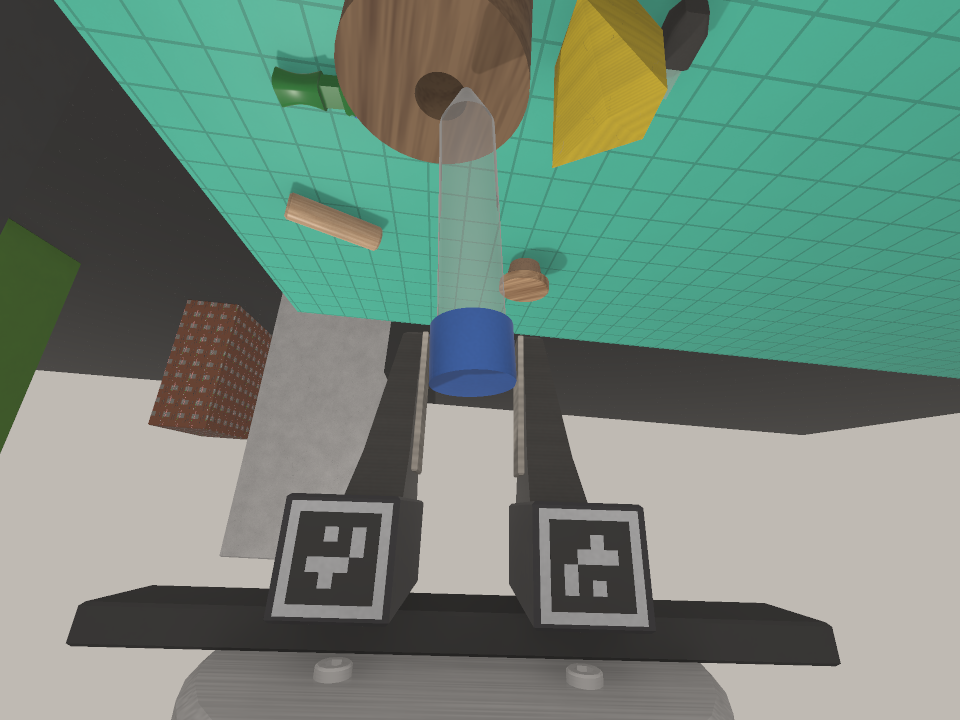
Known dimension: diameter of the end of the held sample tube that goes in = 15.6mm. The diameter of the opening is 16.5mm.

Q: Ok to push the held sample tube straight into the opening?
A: Not yet. Swing the held sample tube's tail end 4.6° left and 4.4° away from the camera, pivoting on its tip. Move the held sample tube 8 mm left and 8 mm away from the camera. Then slide it straight in.
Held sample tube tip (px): [466, 93]
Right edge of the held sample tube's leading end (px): [473, 94]
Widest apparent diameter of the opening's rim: 54 px
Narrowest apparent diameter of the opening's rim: 46 px
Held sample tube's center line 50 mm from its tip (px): [469, 230]
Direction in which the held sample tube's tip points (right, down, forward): [-0.03, -0.93, 0.37]
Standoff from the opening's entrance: 5 mm
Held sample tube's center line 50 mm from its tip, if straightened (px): [451, 238]
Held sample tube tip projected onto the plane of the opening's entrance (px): [467, 80]
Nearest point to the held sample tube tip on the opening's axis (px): [439, 110]
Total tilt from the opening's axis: 6.4°
